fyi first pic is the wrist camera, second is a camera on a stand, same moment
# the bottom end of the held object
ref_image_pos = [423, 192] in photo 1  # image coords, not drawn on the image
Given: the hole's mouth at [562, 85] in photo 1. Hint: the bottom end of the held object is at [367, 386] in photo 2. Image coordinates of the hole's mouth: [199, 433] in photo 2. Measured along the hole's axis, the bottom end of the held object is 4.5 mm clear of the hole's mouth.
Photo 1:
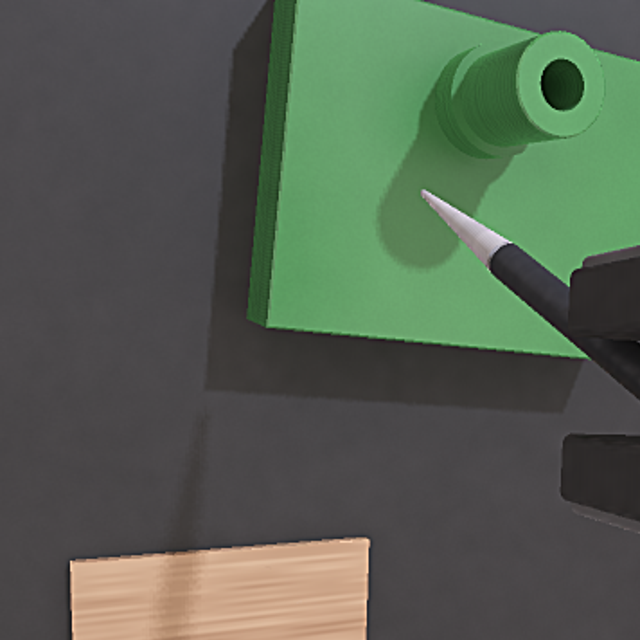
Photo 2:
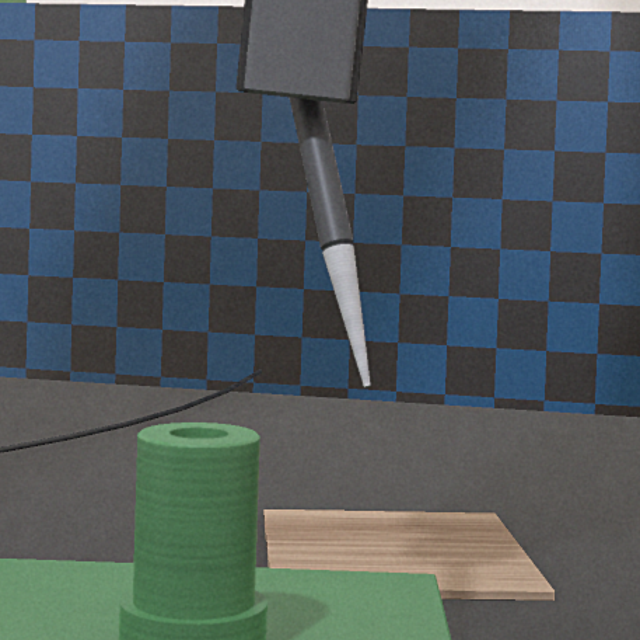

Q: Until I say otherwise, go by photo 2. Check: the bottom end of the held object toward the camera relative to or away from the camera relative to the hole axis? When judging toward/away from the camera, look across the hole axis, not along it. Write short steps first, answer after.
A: Photo 2: leading end at [367, 386], hole at [199, 433]
Photo 1: leading end at [423, 192], hole at [562, 85]
Let g be the gap along the axis, d the offset away from photo 2's camera, and s the offset to the right in photo 2
s ≈ 27.4 mm
In photo 2 it looks 8.5 mm out along the axis: 0.98 g + 0.19 d - 0.01 s = 8.5
In photo 1 it looks 11.8 mm across the axis (down is positive): 0.93 d - 0.37 s = 11.8
Solving: g = 4.4 mm, d = 23.6 mm
So: away

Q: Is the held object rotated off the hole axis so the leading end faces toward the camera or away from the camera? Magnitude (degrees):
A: 23 degrees toward

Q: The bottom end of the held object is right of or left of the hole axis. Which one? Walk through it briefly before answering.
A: Leading end at [367, 386], hole at [199, 433]
Gap along the axis ≈ 4.5 mm
Pushed straight in, it lands at [366, 412]
Its miss has a component of 166.1 px right
Scale that way ≈ 6.06 px/mm
Offset = 166.1 / 6.06 = 27.4 mm
So: right

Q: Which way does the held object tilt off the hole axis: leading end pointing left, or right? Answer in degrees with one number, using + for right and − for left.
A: +13
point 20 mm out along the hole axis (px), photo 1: [619, 71]
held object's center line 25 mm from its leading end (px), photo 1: [500, 256]
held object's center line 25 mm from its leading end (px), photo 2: [338, 252]
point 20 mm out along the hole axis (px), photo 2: [203, 305]
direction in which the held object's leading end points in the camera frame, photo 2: [0.19, 0.92, -0.34]
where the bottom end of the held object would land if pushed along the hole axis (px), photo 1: [414, 193]
